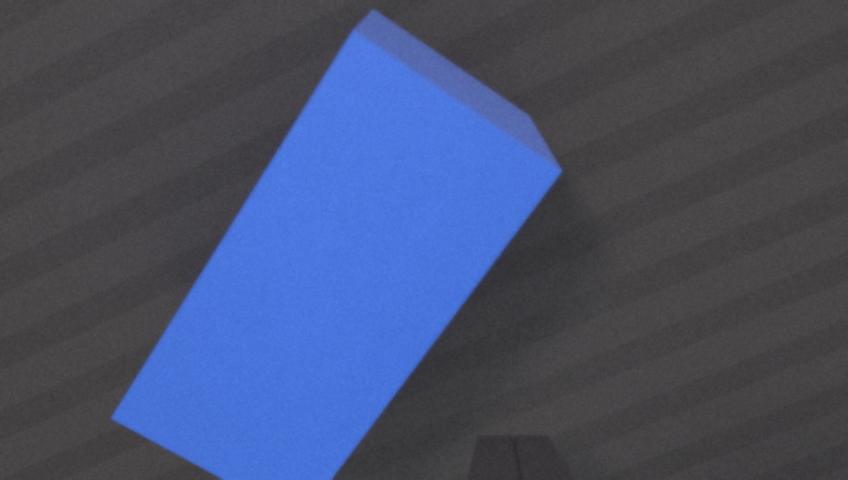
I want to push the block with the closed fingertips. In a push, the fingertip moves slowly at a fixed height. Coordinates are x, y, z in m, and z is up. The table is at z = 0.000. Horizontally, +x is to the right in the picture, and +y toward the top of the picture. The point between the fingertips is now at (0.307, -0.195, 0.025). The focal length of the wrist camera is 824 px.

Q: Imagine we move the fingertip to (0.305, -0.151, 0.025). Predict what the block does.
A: It slides, and turns counterclockwise by about 20° (seen from above).

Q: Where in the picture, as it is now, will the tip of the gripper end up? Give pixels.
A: (503, 118)

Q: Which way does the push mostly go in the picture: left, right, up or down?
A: up

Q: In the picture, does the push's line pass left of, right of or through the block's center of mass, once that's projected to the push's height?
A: Right of it
